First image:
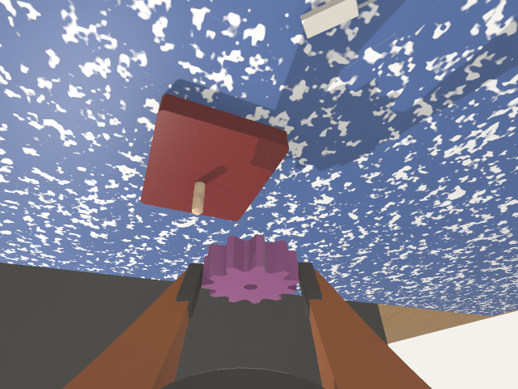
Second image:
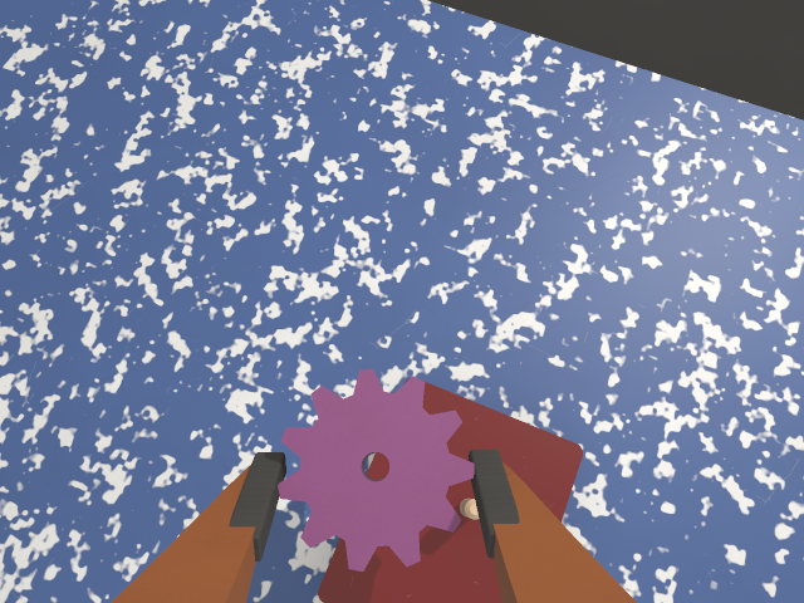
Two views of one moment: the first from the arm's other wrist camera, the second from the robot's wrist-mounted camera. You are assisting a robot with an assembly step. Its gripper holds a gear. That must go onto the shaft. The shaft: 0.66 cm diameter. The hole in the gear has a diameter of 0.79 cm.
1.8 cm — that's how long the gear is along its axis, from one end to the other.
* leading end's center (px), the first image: (251, 257)
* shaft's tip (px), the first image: (197, 213)
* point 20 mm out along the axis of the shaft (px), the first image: (193, 243)
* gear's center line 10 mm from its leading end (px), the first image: (250, 273)
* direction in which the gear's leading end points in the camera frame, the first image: [-0.01, -0.79, 0.62]
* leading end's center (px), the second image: (377, 466)
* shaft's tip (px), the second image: (475, 509)
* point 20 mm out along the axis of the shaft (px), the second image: (482, 511)
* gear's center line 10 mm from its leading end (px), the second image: (376, 466)
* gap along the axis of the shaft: 23 mm
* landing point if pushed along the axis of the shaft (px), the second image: (379, 469)
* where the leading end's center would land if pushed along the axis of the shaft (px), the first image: (250, 223)
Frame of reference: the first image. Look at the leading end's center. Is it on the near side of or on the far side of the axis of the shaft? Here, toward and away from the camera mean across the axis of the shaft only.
far side
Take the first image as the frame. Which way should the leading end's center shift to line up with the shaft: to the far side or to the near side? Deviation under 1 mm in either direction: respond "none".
near side
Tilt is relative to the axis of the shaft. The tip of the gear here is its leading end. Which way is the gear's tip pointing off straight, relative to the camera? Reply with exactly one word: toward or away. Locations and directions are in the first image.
away
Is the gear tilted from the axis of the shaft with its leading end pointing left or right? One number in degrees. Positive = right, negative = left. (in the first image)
1
